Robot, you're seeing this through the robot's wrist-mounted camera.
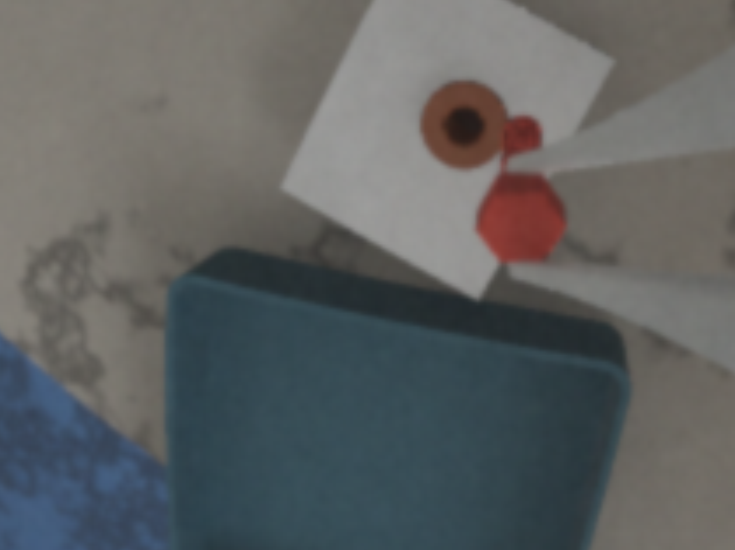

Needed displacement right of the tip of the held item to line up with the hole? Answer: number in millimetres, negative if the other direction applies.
-15.1

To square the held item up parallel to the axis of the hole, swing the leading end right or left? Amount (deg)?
Right, 3°

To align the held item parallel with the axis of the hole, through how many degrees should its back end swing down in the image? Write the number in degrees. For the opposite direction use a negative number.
-15

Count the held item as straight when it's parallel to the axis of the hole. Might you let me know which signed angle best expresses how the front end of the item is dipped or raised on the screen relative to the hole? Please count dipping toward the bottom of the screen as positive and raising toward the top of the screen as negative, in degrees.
-15°

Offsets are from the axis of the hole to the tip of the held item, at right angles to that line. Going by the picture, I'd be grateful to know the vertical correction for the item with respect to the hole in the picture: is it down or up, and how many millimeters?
Down, 2.3 mm

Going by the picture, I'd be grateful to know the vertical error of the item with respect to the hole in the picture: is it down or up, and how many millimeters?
Up, 2.3 mm
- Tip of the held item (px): (522, 132)
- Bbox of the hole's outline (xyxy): [444, 106, 483, 145]
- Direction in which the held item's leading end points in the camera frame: [0.02, -0.41, 0.91]
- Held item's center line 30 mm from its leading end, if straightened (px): (512, 159)
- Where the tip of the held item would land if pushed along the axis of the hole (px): (529, 116)
